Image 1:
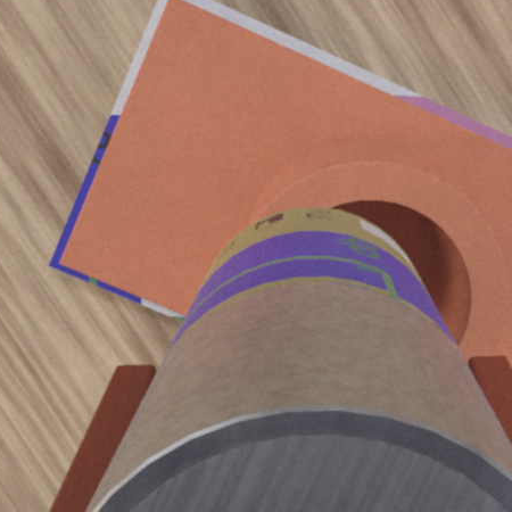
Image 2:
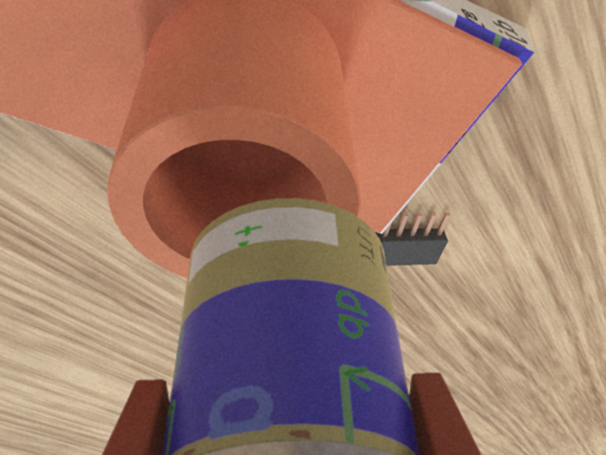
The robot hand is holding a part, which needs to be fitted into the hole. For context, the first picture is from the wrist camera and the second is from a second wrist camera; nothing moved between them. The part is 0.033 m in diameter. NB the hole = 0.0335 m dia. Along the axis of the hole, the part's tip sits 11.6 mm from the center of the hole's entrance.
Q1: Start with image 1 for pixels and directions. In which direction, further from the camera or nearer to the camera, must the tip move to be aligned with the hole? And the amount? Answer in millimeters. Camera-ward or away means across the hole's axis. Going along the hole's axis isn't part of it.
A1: 3 mm further
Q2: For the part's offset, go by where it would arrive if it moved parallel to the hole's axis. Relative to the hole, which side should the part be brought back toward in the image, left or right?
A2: Right
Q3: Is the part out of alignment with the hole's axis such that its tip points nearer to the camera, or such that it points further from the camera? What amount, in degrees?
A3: 0.0°
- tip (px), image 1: [312, 318]
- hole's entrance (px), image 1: [369, 301]
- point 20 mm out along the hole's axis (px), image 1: [382, 349]
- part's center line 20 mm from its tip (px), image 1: [313, 377]
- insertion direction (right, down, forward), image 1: [-0.03, -0.13, 0.99]
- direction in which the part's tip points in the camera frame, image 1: [-0.03, -0.13, 0.99]
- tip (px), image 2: [287, 266]
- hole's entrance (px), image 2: [236, 212]
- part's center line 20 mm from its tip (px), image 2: [289, 372]
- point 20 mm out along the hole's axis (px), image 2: [229, 302]
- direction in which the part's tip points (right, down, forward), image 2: [-0.03, -0.73, 0.68]
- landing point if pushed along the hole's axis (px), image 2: [287, 217]
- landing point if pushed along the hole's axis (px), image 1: [311, 293]
